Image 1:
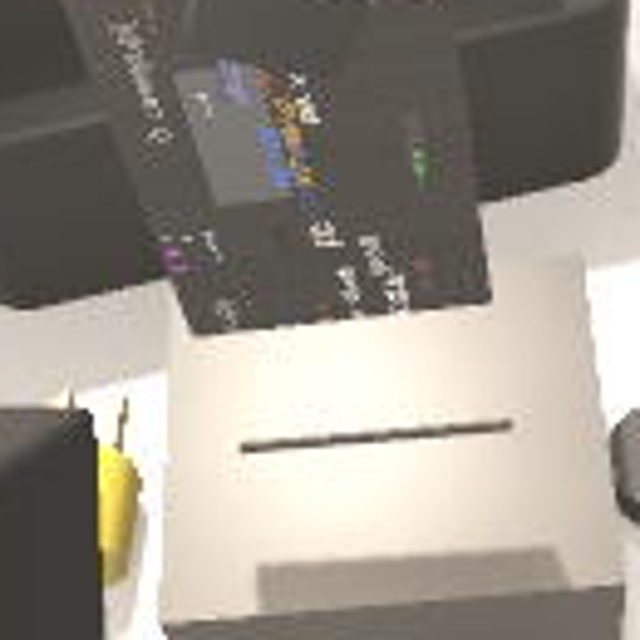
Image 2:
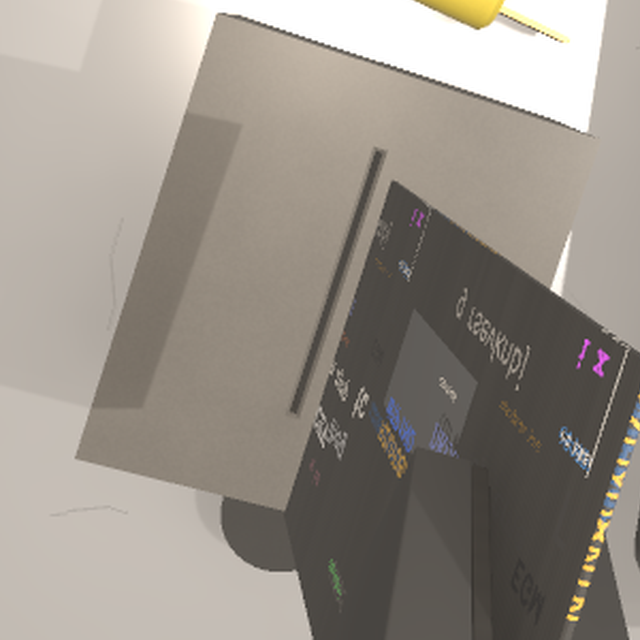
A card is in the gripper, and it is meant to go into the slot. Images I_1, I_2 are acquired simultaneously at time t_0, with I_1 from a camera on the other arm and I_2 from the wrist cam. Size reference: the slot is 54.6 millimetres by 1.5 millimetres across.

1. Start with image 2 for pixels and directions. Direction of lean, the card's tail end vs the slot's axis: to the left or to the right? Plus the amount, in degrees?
right, 9 deg
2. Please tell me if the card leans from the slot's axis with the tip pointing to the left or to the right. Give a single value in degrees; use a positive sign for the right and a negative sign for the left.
-9
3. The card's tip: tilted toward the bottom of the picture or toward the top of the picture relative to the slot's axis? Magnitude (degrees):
0 deg
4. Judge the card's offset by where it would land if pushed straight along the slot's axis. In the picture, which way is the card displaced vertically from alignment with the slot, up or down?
Up
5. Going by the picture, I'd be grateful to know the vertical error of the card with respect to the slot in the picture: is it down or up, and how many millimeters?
Up, 1.2 mm
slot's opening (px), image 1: [375, 436]
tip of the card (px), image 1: [342, 319]
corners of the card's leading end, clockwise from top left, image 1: [200, 334], [485, 301], [485, 304], [200, 338]
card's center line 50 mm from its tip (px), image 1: [283, 96]
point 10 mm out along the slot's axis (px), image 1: [370, 411]
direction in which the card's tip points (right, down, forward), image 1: [0.10, 0.61, 0.79]
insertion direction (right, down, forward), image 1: [0.04, 0.50, 0.87]
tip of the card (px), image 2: [340, 347]
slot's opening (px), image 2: [335, 284]
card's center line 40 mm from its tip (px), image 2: [397, 456]
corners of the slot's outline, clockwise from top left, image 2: [374, 155], [381, 157], [297, 411], [290, 409]
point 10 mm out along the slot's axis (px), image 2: [336, 298]
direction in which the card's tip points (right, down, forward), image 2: [-0.29, -0.10, 0.95]
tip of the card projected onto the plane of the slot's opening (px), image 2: [337, 278]
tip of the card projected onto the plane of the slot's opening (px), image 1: [369, 437]
